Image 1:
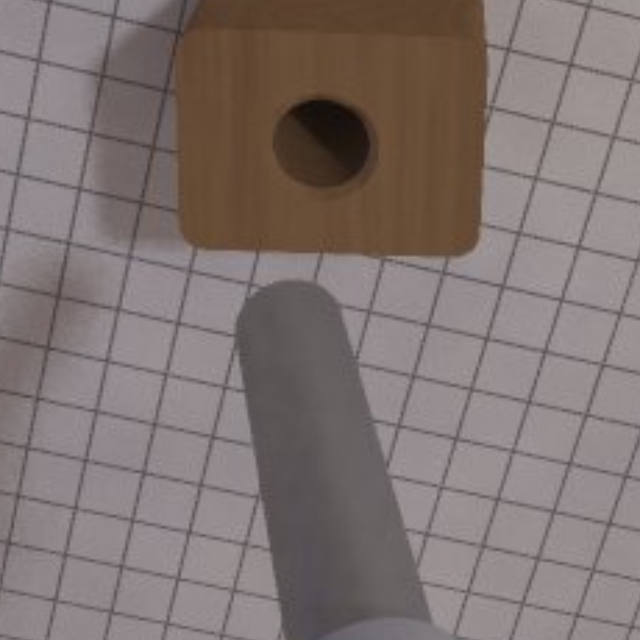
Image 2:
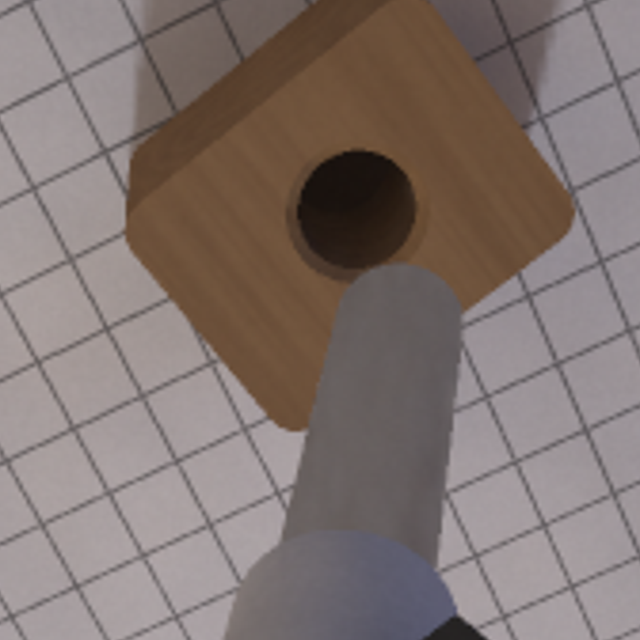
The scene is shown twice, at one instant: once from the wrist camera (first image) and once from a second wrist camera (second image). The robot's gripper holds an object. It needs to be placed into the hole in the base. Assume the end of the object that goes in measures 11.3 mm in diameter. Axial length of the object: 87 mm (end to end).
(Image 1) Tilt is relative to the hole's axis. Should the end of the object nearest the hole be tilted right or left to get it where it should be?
right
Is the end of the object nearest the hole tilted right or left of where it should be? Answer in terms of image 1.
left
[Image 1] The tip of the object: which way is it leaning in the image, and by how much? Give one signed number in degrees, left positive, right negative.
12°
